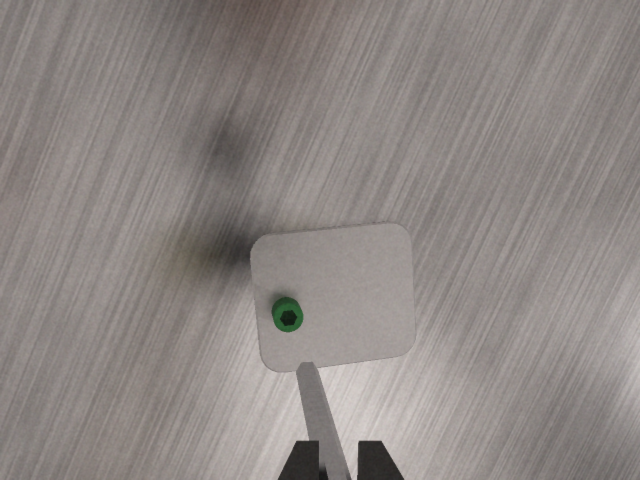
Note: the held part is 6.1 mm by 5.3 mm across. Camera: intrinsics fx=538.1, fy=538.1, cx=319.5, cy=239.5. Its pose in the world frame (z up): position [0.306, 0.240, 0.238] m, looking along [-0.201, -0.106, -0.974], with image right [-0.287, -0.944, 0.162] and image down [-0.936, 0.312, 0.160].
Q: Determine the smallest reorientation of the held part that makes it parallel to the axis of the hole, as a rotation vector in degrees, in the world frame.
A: [2, -1, 0]

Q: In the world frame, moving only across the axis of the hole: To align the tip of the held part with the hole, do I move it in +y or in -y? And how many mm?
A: 0.0 mm

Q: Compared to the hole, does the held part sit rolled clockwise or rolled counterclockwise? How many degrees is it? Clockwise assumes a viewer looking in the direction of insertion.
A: clockwise, 4°

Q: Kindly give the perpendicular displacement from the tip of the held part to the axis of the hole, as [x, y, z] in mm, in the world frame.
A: [0.0, 0.0, 0.0]

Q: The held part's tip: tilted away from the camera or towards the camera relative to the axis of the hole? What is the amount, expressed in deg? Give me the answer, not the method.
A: away, 1°

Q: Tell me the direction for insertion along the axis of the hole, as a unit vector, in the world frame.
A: [0.00, 0.00, -1.00]

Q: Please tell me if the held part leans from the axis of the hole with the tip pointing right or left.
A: right

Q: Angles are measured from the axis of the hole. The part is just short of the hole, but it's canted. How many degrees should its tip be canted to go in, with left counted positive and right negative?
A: +2°
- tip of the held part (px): (306, 370)
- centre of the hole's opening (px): (288, 318)
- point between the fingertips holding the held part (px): (338, 468)
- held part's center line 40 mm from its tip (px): (326, 449)
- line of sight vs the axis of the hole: 18°
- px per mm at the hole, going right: 2.8
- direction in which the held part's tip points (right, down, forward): [-0.12, -0.15, 0.98]
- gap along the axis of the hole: 47.2 mm
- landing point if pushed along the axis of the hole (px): (288, 318)
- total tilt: 3°
